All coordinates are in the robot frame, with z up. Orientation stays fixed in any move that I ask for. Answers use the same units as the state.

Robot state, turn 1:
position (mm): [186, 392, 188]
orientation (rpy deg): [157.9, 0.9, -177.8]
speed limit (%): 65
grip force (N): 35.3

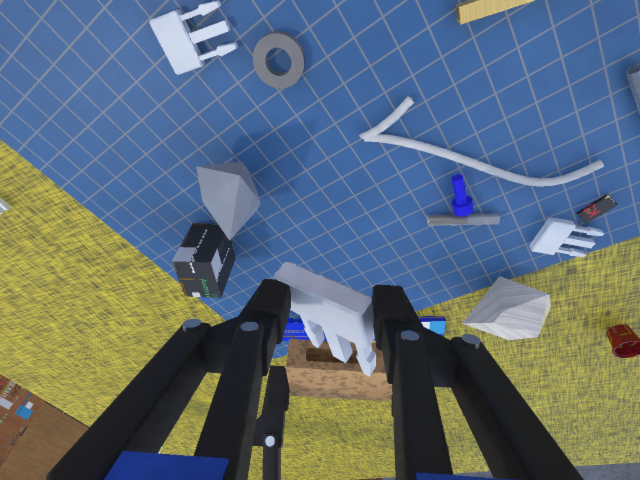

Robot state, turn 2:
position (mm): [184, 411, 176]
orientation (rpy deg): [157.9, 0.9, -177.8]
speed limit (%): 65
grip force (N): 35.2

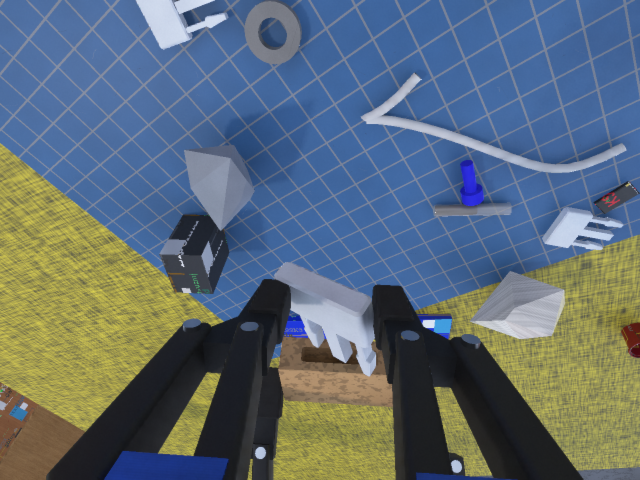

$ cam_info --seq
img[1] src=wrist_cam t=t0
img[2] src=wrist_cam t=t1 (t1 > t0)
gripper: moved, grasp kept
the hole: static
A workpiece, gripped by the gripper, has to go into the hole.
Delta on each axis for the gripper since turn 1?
[-2, 19, -12]
